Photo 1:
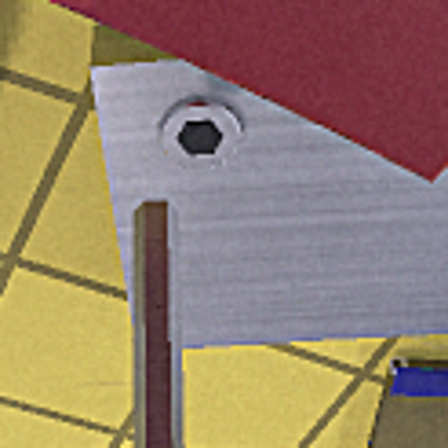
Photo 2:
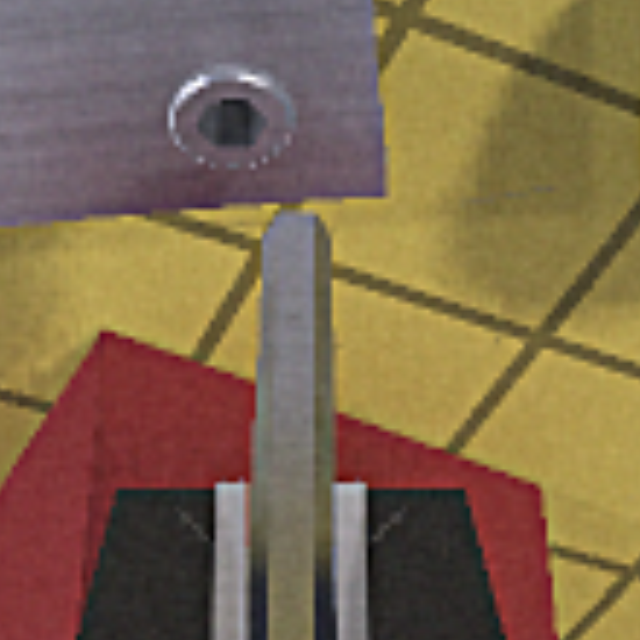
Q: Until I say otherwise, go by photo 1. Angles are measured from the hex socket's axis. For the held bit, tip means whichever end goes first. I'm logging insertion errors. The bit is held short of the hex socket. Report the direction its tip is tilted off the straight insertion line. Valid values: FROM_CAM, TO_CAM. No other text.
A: TO_CAM
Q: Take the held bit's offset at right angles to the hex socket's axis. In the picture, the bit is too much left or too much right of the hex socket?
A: Too much left
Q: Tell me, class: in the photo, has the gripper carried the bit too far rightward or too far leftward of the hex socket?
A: It has carried it too far leftward.
